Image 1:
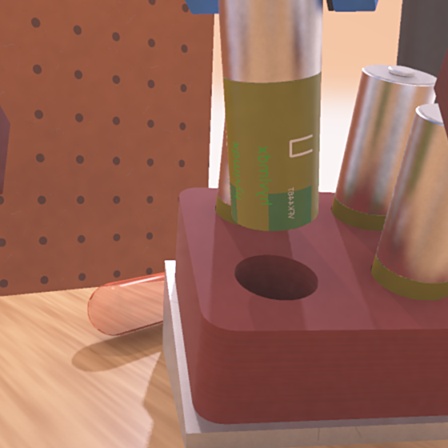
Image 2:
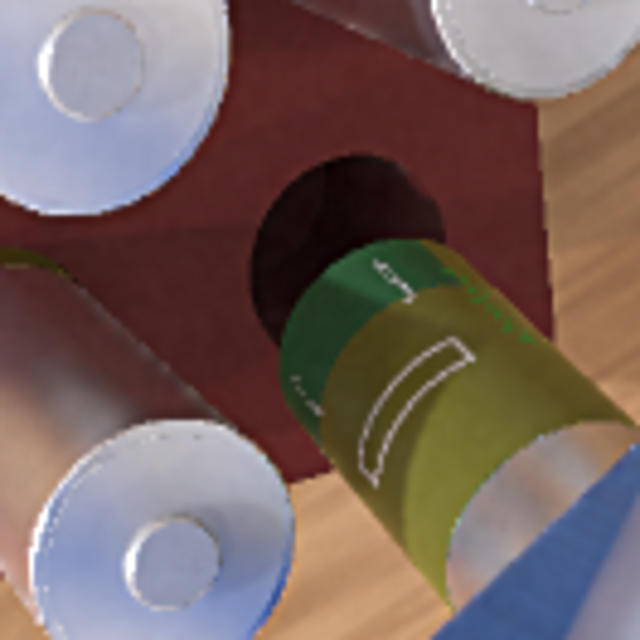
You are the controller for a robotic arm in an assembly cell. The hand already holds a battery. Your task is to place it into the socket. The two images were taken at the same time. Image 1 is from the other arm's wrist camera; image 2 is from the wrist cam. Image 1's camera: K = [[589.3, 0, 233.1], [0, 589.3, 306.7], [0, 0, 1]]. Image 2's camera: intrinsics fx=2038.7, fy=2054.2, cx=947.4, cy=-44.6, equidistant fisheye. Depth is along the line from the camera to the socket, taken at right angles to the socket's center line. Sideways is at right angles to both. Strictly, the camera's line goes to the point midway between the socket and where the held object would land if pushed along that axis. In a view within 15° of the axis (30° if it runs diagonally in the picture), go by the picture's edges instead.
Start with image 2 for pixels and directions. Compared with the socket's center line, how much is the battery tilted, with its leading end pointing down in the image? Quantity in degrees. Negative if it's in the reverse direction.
-9

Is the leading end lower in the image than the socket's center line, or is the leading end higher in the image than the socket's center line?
Lower

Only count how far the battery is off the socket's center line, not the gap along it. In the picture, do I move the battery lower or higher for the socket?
Move it higher in the picture.

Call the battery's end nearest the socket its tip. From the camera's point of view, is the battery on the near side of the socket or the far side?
The near side.

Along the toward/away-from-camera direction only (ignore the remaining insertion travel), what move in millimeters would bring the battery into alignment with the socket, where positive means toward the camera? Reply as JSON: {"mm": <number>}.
{"mm": -2.0}
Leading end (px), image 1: (274, 213)
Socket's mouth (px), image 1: (276, 276)
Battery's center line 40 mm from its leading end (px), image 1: (271, 33)
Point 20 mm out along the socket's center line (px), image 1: (289, 203)
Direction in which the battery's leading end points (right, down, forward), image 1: [0.06, 0.84, 0.54]
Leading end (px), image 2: (383, 342)
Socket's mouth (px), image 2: (350, 263)
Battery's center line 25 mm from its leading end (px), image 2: (517, 488)
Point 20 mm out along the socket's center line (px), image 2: (451, 328)
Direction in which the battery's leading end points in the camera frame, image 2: [-0.63, -0.32, 0.71]
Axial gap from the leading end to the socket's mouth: 15.2 mm
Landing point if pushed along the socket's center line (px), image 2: (310, 292)
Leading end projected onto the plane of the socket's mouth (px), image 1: (266, 266)

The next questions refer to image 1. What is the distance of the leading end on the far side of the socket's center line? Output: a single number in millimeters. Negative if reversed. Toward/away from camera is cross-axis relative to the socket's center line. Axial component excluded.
+3.8

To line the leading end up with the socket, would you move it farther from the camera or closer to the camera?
Closer
